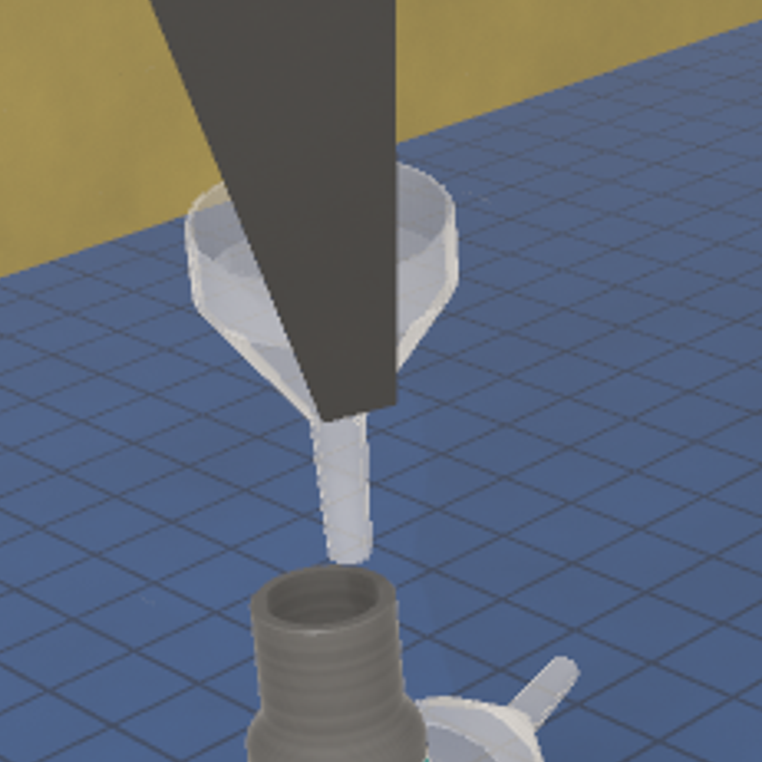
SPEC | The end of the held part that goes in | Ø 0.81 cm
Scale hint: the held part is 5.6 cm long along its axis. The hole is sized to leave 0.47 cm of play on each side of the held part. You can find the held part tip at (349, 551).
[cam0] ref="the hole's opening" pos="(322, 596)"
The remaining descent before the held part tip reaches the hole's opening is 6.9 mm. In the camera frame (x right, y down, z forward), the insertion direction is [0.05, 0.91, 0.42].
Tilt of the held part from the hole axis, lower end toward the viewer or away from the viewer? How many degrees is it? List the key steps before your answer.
If it were straight, the held part would be seen about 64° from end-on
It's seen about 55° from end-on
Its back end leans 64 - 55 = 9° toward the viewer, so its lower end points away from the viewer
Answer: 9° away

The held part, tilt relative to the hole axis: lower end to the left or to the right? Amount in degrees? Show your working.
Lower end at (349, 551)
20 mm back along its center line: (339, 439)
If it were straight, that would be at (338, 429)
The difference has a component of 0.1 px to the right
At about 6.9 px/mm, that's 0.1 / 6.9 = 0.0 mm
Its back end leans asin(0.0 / 20) = 0° that way
Answer: 0°

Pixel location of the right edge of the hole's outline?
(380, 591)

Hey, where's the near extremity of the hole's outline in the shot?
(324, 624)

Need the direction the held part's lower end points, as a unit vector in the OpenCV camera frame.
[0.03, 0.83, 0.55]

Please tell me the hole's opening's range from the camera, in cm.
38.5 cm

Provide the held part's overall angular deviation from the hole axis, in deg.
9
